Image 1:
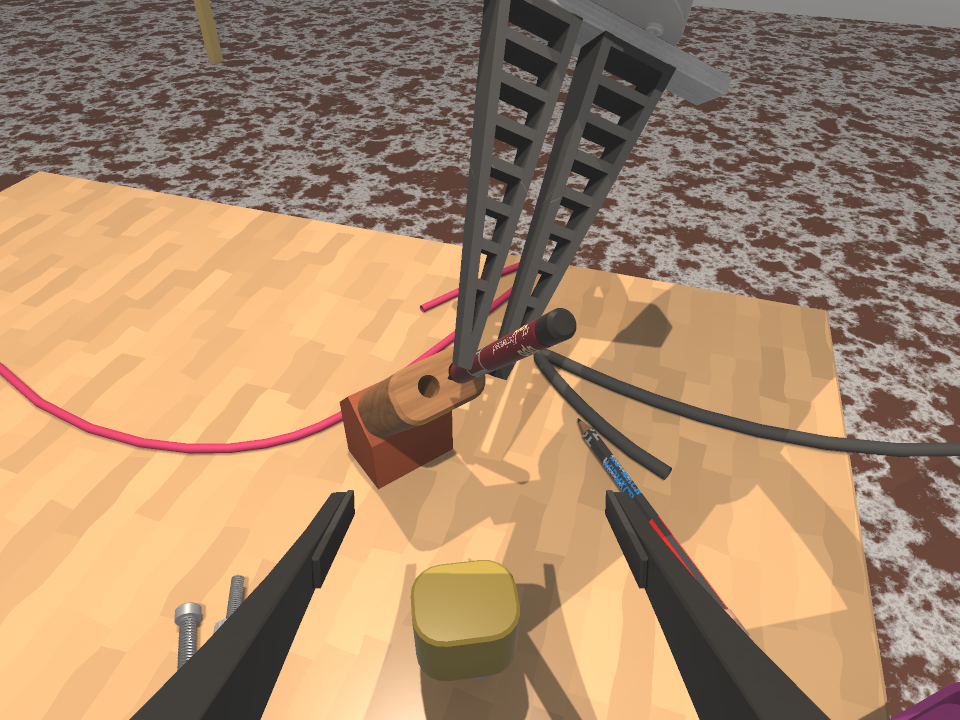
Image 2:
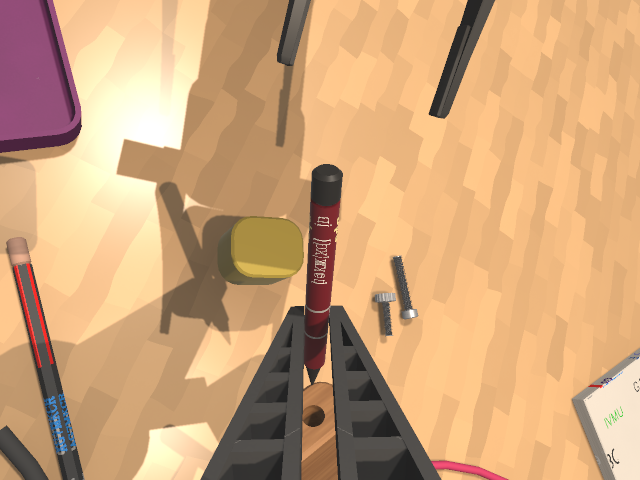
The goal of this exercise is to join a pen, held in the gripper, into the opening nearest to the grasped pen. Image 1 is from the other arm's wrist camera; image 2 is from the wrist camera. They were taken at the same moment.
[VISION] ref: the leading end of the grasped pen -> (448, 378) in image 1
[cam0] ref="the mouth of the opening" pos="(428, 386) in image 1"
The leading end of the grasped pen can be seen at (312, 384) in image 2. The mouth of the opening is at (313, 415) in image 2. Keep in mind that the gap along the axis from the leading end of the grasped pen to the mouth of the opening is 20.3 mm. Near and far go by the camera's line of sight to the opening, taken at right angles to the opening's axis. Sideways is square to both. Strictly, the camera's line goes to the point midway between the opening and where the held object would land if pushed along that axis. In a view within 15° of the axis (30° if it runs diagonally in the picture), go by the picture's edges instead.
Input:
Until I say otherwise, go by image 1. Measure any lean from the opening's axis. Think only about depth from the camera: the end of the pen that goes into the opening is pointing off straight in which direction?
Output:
Away from the camera
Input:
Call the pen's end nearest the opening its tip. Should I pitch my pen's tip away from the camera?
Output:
No.
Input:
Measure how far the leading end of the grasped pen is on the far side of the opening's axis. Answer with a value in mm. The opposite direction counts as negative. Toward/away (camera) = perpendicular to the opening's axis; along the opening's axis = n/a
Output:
-0.3
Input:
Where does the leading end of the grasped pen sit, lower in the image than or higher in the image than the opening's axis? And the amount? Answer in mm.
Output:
lower, 0.5 mm
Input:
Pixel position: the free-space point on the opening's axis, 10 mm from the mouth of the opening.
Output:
(438, 381)
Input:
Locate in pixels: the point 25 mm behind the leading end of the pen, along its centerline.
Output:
(472, 366)
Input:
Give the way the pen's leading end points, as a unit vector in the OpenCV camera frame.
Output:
[-0.34, 0.17, 0.92]
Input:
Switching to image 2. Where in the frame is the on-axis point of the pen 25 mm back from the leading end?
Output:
(315, 337)
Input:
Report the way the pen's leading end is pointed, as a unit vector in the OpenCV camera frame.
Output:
[-0.05, 0.78, 0.63]
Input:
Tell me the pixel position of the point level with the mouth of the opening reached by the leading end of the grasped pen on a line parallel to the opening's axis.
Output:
(313, 414)
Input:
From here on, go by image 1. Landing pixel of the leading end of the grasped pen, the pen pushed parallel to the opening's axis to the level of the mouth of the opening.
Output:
(428, 387)
